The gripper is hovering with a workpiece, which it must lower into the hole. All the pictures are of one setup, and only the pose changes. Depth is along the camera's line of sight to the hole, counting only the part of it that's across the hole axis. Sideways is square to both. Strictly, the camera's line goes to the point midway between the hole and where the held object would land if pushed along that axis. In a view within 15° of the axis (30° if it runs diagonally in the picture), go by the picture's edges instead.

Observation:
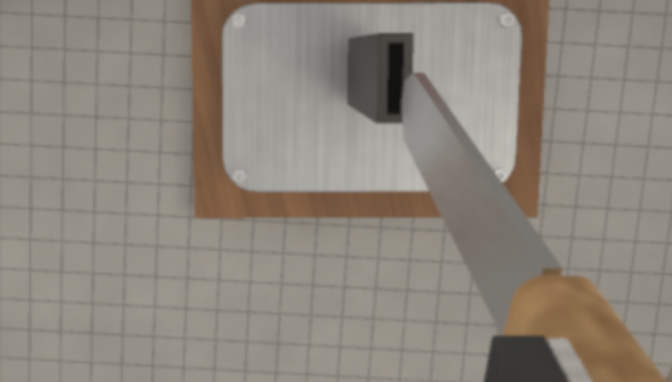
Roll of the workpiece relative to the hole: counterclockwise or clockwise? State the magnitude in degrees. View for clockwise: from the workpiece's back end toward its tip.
Clockwise, 2 degrees
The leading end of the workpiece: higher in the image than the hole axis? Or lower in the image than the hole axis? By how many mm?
Lower, 2.6 mm
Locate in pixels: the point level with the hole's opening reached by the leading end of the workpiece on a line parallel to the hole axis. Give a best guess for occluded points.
[395, 90]

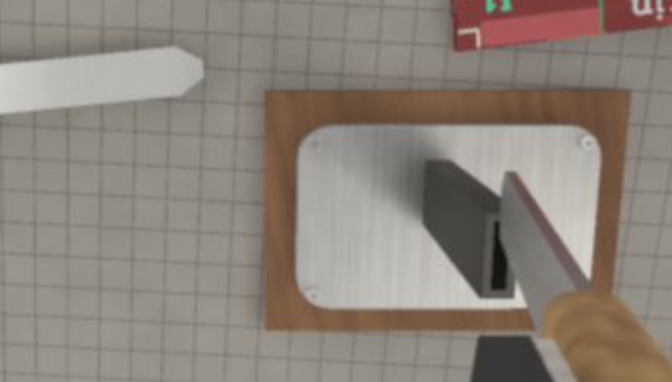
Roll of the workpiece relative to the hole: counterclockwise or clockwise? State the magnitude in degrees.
0 degrees
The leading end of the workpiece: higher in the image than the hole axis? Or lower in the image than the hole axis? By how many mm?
Higher, 14.6 mm
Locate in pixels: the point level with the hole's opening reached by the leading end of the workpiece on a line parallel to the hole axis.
[501, 195]

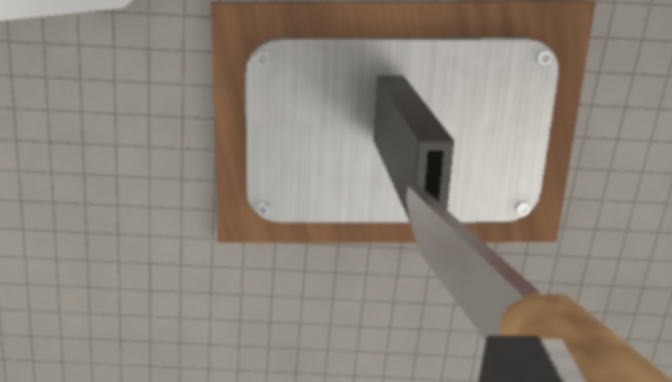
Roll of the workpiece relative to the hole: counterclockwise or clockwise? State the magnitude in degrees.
Counterclockwise, 11 degrees
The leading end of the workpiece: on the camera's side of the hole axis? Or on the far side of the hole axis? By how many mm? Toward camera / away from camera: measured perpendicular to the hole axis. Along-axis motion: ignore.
Far side, 2.9 mm
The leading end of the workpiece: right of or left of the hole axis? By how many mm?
Left, 7.1 mm
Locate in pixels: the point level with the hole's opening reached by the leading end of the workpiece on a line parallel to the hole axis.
[409, 208]

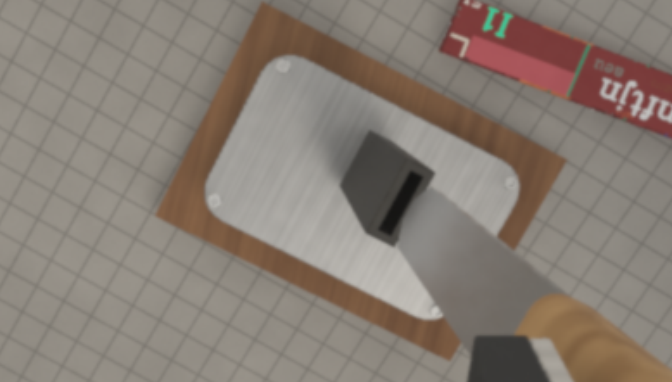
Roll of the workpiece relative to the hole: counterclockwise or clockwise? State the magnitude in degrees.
0 degrees
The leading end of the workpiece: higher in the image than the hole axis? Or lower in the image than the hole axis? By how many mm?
Higher, 0.6 mm
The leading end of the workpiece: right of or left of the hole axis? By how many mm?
Right, 0.3 mm
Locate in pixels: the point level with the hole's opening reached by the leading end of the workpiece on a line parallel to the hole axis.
[401, 201]

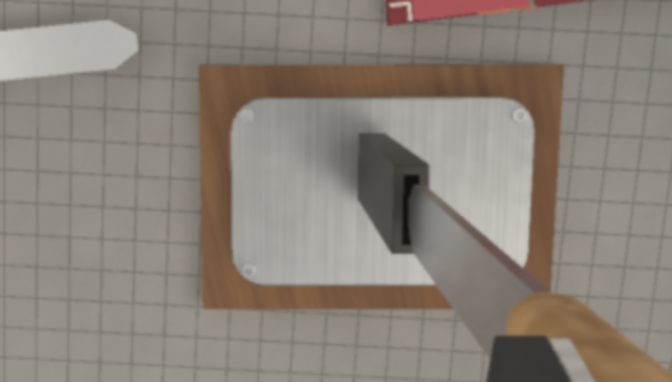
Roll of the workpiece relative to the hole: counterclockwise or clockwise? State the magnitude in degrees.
0 degrees
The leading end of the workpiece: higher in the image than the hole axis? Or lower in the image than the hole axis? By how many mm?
0.0 mm
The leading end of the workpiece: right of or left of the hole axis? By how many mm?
0.0 mm
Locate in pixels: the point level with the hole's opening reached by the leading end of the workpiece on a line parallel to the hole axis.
[410, 210]

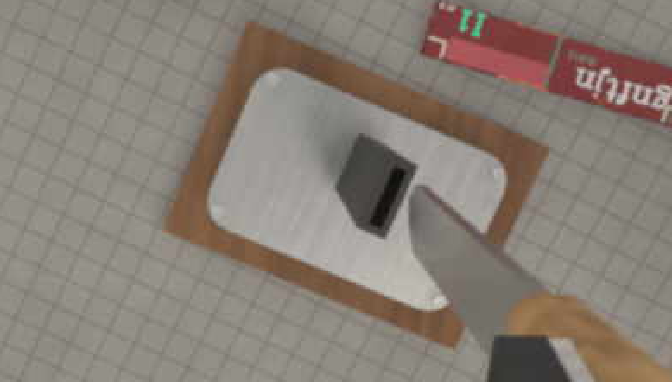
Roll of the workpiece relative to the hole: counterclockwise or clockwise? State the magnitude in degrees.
Counterclockwise, 23 degrees
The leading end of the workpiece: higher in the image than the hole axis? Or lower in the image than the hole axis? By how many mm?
Higher, 1.2 mm
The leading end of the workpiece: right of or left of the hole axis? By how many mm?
Right, 1.5 mm
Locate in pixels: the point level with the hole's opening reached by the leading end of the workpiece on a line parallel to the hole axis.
[393, 193]
